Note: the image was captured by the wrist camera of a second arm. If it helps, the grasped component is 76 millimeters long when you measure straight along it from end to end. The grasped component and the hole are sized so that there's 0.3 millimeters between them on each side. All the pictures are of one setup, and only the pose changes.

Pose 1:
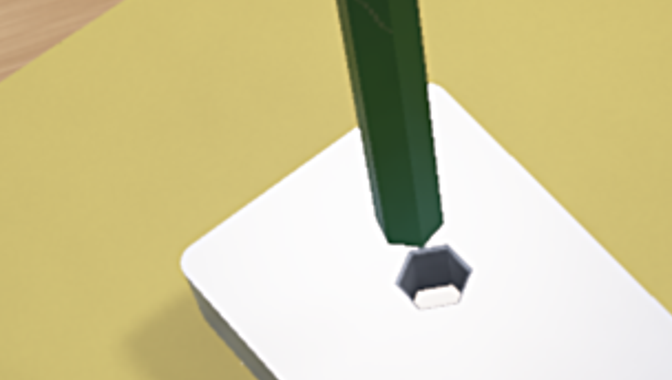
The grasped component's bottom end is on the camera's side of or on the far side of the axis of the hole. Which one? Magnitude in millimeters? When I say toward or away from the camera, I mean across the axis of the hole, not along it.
camera's side, 0.7 mm

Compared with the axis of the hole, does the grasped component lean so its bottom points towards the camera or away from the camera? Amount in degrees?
towards, 4.0°
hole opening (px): (433, 276)
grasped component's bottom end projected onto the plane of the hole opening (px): (421, 283)

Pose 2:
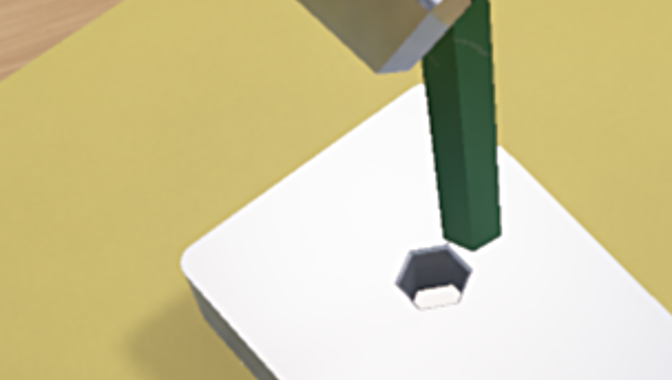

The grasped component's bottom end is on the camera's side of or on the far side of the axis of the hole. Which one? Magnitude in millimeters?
far side, 0.2 mm

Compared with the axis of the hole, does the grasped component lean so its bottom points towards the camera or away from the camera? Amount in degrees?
away, 1.8°
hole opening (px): (433, 276)
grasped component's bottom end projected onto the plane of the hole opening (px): (477, 268)

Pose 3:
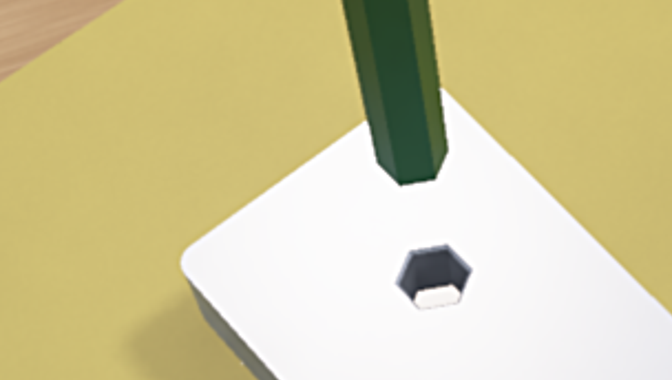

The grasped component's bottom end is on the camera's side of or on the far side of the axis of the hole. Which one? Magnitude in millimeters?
0.0 mm

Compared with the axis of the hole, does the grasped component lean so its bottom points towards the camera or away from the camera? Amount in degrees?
0.0°
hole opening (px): (433, 276)
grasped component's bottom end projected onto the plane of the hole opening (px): (433, 276)

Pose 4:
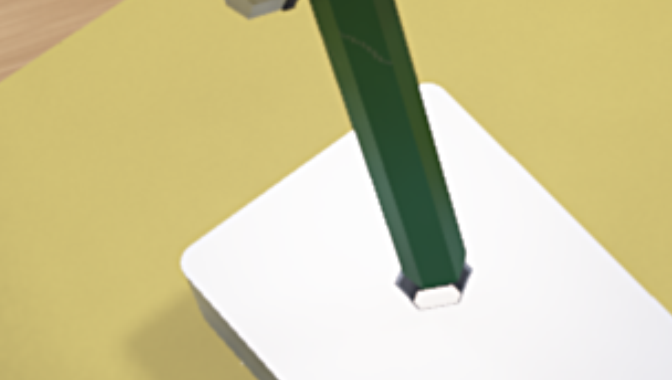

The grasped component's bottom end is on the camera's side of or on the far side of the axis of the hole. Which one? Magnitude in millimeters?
camera's side, 1.5 mm

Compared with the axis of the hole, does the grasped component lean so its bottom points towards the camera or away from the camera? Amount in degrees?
towards, 9.2°
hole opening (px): (433, 276)
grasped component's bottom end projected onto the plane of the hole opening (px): (439, 286)

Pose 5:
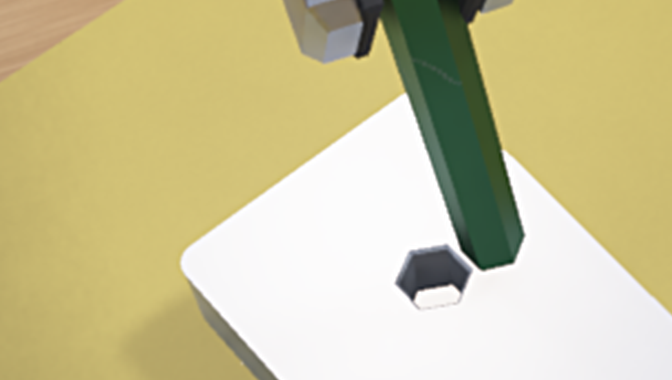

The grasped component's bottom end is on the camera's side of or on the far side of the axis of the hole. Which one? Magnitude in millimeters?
far side, 1.1 mm

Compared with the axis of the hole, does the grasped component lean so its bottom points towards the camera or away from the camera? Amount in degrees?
towards, 1.4°
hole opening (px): (433, 276)
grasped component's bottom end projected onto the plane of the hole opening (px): (495, 259)

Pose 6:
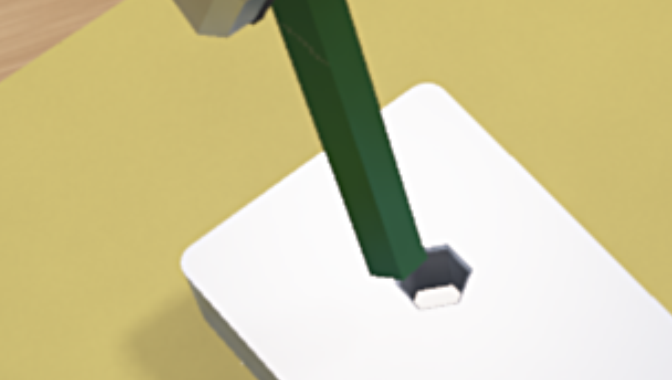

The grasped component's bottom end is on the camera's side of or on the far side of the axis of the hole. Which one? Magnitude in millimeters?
camera's side, 2.0 mm

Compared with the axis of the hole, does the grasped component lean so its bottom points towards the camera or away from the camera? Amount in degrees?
towards, 7.5°
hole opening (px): (433, 276)
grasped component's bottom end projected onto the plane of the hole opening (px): (403, 297)
